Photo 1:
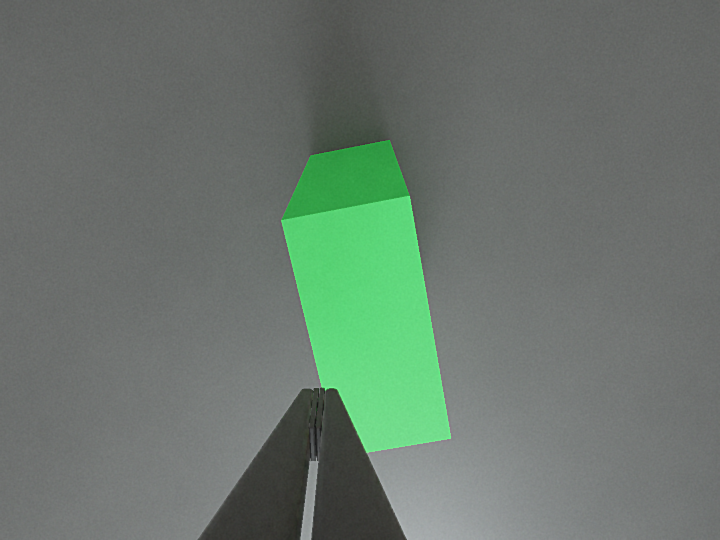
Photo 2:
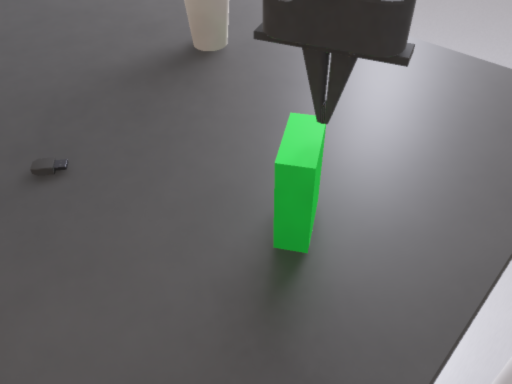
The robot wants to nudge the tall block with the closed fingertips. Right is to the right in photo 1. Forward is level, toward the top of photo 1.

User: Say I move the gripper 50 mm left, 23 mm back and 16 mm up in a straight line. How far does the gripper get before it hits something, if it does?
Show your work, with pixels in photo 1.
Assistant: Path of the gripper's tip: (320, 403) to (88, 534)
Height above the table: 106 mm to 122 mm
Nothing is in the way.
Answer: All the way
